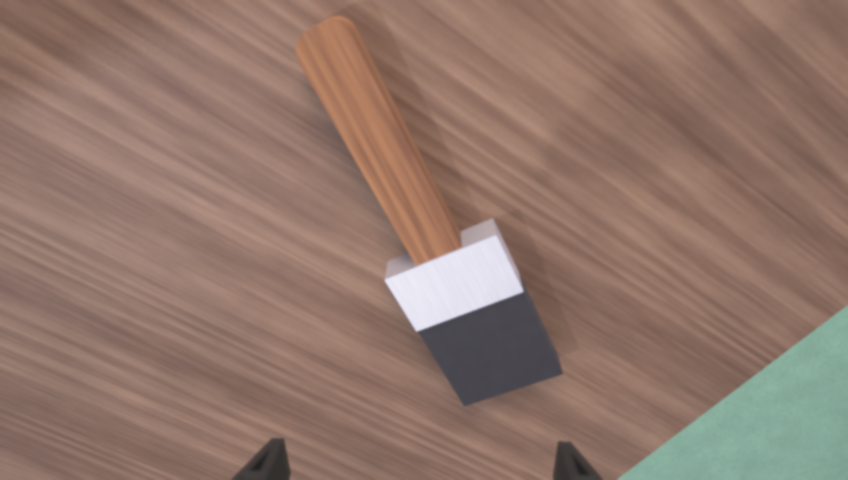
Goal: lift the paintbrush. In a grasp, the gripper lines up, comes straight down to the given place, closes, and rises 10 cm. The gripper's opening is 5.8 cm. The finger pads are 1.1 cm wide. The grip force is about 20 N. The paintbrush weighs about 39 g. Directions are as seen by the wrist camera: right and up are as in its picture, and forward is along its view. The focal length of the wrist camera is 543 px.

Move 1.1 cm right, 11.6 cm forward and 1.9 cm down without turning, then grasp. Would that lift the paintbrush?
No

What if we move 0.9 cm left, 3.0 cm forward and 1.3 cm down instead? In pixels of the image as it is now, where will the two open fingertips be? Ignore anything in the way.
[282, 459] and [496, 462]

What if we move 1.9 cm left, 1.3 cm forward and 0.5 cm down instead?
[224, 453] and [464, 456]
